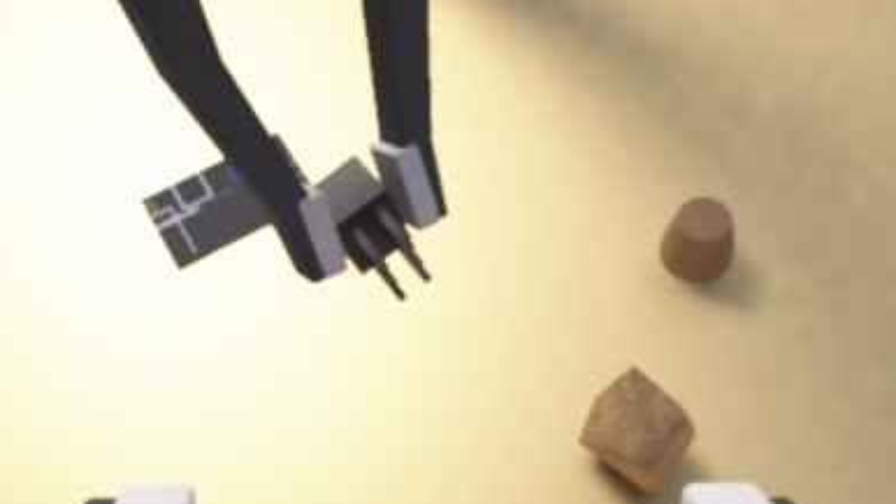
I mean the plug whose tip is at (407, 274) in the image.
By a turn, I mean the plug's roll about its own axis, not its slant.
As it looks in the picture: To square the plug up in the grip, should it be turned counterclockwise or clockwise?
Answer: clockwise
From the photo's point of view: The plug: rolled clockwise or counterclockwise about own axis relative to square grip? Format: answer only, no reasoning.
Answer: counterclockwise
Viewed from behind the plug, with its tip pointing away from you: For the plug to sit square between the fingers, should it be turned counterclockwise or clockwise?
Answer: counterclockwise
